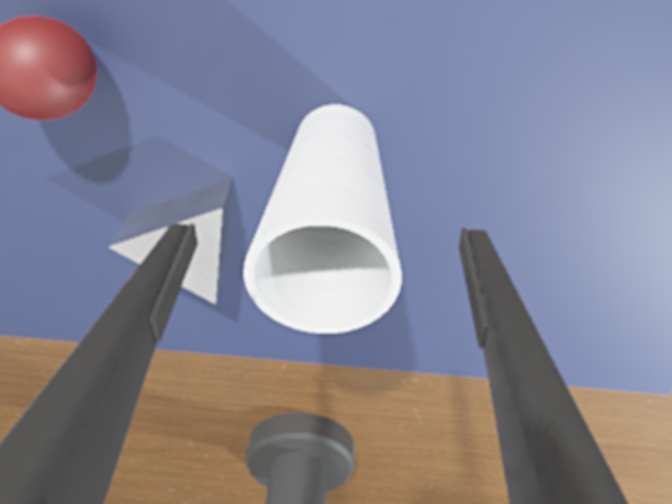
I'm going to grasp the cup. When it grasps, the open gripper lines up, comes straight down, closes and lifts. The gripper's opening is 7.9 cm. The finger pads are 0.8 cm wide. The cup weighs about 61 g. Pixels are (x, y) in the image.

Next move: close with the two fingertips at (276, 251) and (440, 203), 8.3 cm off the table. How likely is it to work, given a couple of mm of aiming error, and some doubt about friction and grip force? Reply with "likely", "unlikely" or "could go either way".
unlikely
